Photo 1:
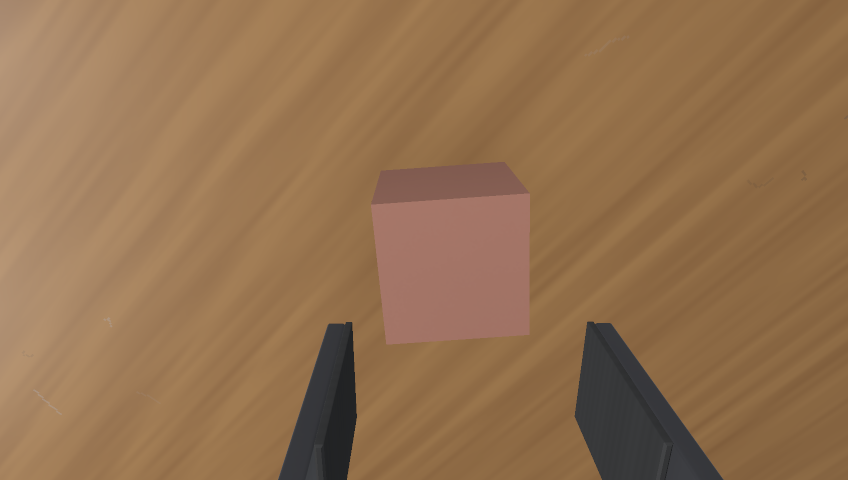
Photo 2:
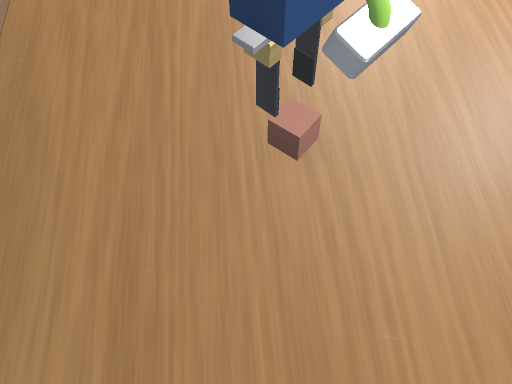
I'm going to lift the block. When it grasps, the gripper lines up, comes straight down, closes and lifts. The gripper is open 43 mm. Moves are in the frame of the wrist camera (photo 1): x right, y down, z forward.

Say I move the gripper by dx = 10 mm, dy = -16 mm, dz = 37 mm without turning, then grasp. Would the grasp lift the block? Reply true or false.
false

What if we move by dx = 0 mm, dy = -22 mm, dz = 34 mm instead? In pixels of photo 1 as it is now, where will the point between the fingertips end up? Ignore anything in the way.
(456, 252)

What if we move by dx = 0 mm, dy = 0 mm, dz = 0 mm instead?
(467, 369)

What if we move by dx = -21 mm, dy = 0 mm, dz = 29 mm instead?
(373, 340)
